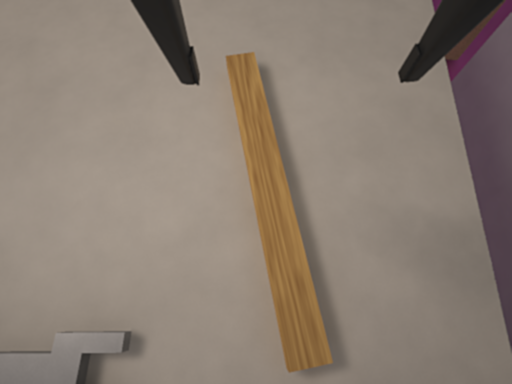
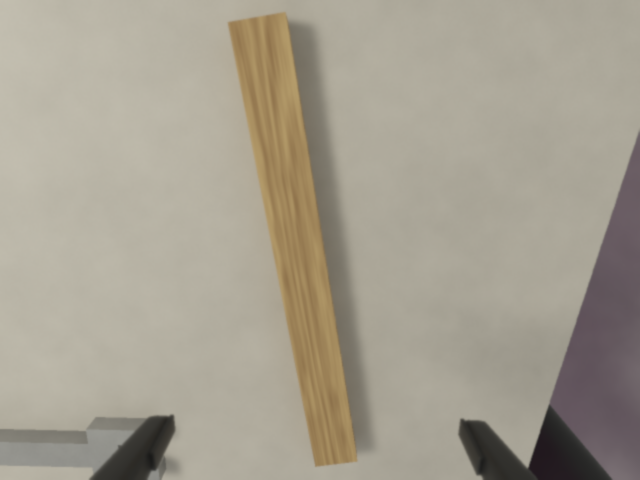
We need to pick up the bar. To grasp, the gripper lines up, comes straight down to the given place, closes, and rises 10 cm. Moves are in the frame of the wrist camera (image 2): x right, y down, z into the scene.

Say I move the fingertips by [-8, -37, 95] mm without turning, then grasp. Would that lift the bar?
No.

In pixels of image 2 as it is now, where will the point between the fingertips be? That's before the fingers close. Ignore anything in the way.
[302, 271]
